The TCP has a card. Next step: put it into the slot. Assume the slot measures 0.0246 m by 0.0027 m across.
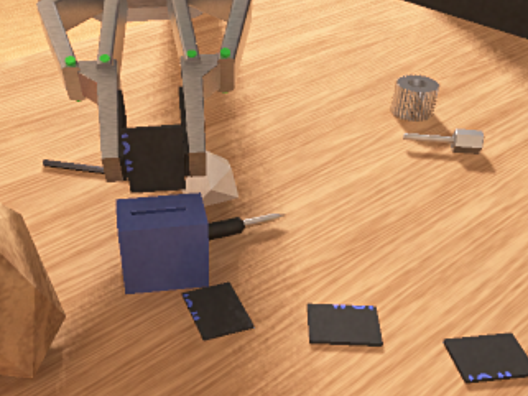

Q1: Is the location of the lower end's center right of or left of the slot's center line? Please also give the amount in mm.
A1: 0 mm
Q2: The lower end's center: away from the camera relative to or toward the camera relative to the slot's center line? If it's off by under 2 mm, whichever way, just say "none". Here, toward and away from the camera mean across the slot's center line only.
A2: toward
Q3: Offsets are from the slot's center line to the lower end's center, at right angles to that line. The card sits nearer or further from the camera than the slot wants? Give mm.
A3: Nearer, 6 mm.
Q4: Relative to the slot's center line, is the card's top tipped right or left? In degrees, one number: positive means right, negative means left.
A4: -2.0
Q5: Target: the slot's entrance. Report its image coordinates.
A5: [158, 210]
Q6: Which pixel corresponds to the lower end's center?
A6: [158, 190]
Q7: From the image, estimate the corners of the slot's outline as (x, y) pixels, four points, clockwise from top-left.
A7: [131, 211], [185, 206], [186, 210], [131, 214]
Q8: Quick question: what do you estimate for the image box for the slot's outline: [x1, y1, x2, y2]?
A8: [131, 206, 186, 214]
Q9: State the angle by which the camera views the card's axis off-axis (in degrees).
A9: 51.2°
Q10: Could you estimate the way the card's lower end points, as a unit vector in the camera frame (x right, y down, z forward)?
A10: [0.01, 0.67, 0.75]
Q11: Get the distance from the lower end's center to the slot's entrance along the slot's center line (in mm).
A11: 14 mm
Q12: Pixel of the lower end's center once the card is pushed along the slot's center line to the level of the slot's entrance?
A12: [160, 217]
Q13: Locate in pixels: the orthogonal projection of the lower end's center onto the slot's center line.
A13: [156, 183]
